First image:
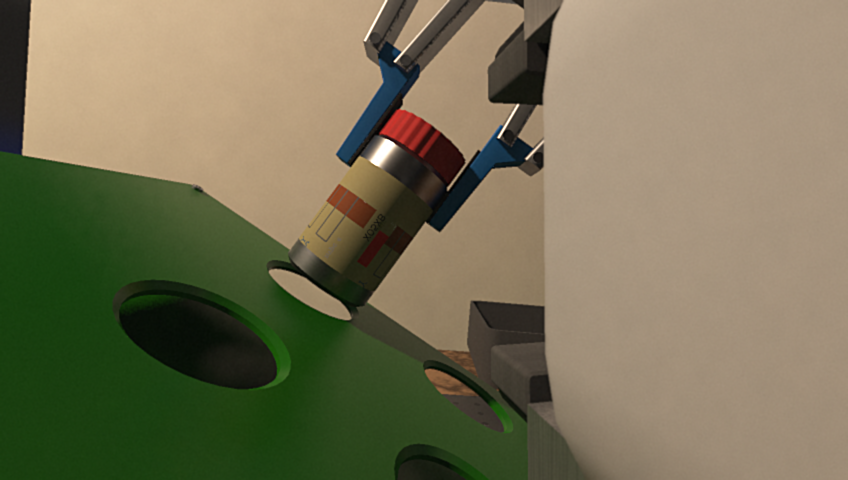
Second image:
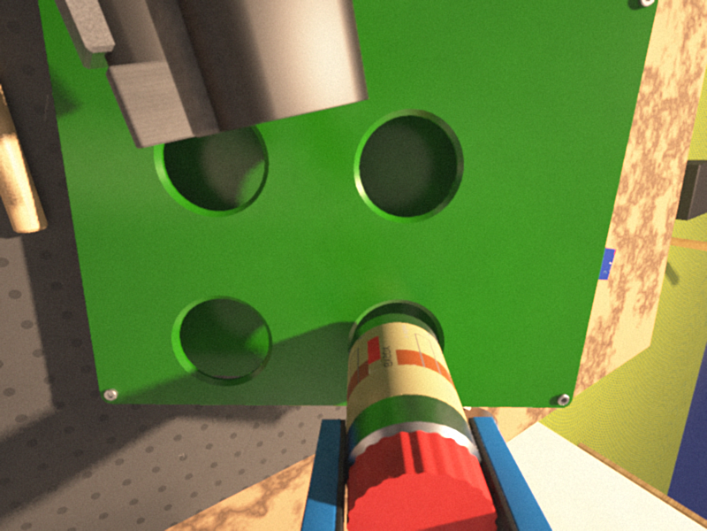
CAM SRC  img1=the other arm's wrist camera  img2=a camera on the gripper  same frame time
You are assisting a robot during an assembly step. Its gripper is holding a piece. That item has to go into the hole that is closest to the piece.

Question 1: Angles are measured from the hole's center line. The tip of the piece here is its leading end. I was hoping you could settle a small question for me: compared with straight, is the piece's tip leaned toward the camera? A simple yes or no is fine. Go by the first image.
Yes
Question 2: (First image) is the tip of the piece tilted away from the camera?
no
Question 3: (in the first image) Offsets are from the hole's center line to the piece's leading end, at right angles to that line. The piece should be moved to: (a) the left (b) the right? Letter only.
a
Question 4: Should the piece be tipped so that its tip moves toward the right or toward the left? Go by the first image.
Its tip should move toward the right.
